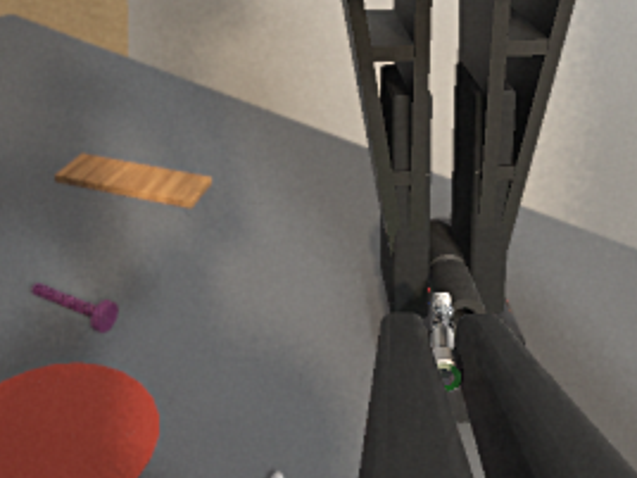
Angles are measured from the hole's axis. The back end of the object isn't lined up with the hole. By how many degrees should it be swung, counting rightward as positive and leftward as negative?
+9°

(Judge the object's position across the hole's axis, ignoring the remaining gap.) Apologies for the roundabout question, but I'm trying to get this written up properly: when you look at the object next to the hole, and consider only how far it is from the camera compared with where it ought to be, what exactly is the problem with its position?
It's too close to the camera

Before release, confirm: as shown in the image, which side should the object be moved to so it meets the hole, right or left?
Right

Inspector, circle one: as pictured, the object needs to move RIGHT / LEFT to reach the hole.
Right

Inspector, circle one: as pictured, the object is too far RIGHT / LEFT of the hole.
Left

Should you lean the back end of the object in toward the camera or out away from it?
away
